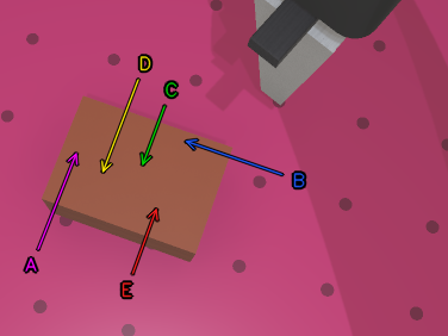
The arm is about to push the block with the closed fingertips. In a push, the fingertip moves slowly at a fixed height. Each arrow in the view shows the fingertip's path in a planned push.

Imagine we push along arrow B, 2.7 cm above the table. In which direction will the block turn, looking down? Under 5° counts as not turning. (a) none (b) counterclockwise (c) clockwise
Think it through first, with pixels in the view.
The push goes from [282, 174] to [186, 141].
In the view, it goes mostly left.
The center of mass is at [138, 181]. Projected to the push's height, it's at [138, 175].
The push's line passes above the center of mass.
Pushing left, above the center of mass, turns it counterclockwise.
Answer: b
